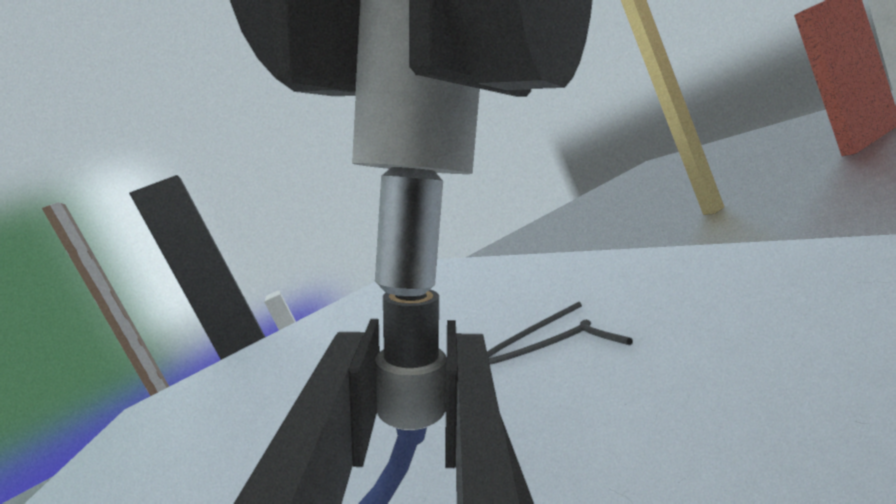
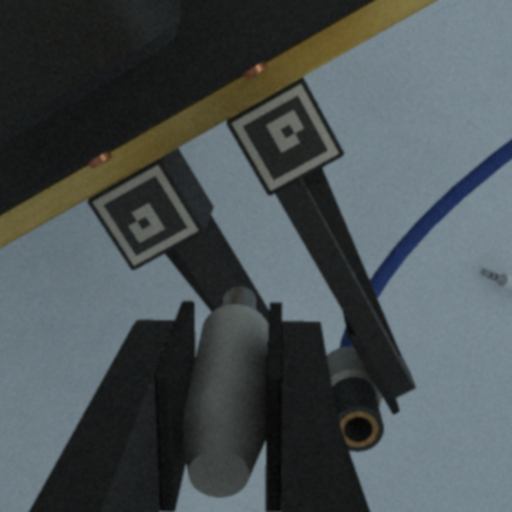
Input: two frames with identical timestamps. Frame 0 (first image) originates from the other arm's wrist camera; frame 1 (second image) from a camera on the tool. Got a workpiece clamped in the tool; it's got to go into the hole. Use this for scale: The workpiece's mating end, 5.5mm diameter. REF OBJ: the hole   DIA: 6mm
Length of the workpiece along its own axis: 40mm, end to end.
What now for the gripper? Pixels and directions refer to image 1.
Tilt the workpiece's tail end 4 degrees left and 6 degrees closer to the camera, pivoting on its leading end. Move the workpiece 0.8 mm right and 41.4 mm farther from the camera. Then guide it straight in.
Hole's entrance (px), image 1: [411, 295]
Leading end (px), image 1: [404, 291]
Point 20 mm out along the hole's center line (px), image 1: [410, 187]
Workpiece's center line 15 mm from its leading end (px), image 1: [416, 122]
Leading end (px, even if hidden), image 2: [240, 298]
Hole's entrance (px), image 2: [358, 429]
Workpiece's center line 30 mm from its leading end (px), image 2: [225, 417]
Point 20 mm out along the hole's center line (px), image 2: [371, 495]
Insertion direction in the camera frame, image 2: [-0.01, -0.25, 0.97]
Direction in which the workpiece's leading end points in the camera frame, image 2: [0.00, -0.37, 0.93]
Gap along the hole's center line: 14.9 mm
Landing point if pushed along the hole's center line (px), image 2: [245, 268]
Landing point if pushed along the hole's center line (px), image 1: [405, 434]
